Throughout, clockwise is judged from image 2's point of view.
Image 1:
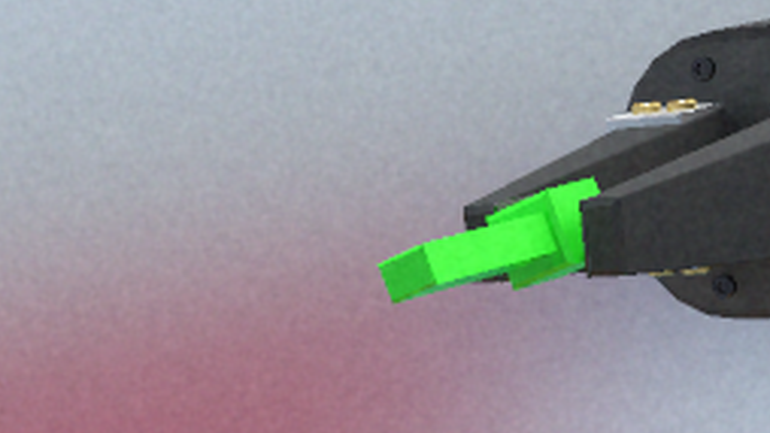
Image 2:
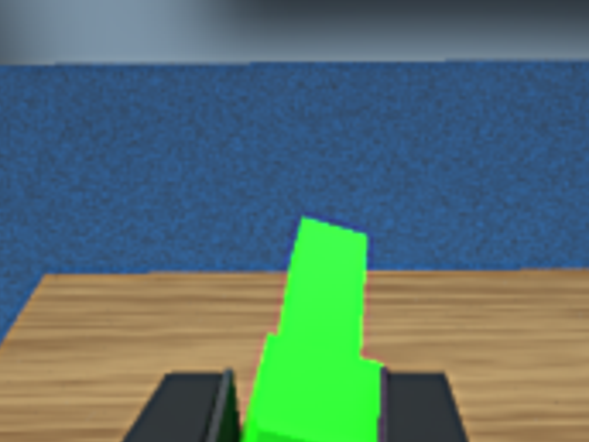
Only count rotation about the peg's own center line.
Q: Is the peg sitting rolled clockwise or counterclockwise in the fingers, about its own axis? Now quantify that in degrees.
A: 17.8° clockwise
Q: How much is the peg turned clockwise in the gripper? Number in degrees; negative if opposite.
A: 17.8
